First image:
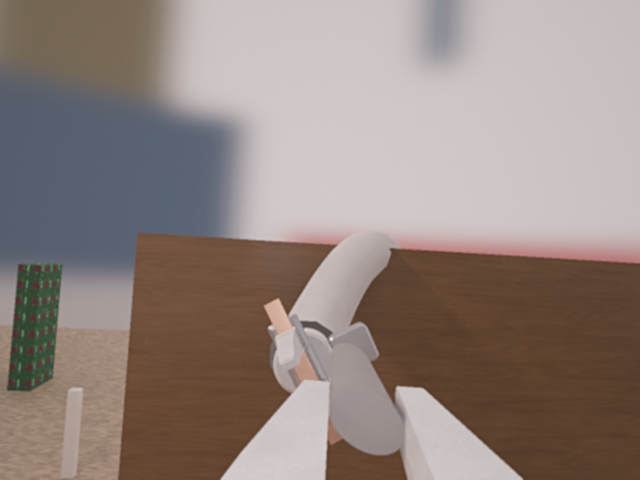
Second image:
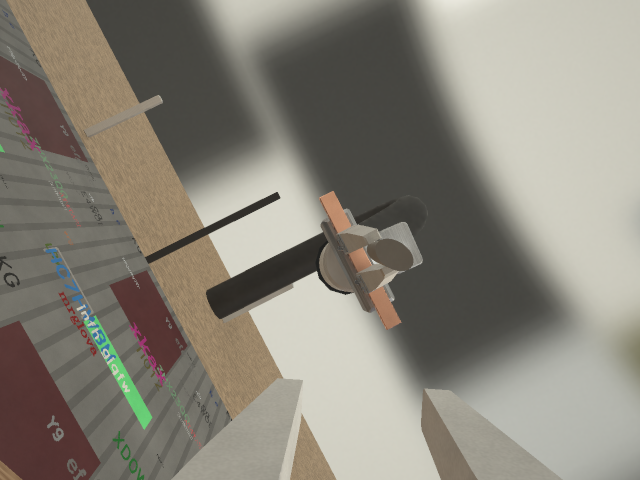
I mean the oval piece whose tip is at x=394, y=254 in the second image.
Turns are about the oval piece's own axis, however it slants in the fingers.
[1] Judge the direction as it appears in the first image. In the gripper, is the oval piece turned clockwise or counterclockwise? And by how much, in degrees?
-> clockwise, 30°
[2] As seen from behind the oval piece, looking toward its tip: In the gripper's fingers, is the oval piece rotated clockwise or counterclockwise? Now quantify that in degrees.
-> clockwise, 30°
